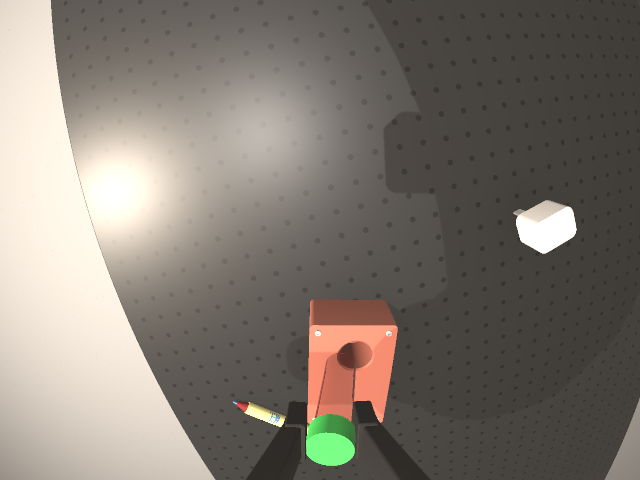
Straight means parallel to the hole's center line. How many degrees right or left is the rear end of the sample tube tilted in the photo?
7° left.
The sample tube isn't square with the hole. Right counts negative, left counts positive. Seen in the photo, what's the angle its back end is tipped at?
7°
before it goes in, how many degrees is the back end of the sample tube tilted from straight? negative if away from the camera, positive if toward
+4°
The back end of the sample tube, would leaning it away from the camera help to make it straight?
Yes
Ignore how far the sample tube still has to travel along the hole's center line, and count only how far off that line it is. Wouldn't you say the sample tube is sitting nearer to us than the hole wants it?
No
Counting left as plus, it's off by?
10.3 mm
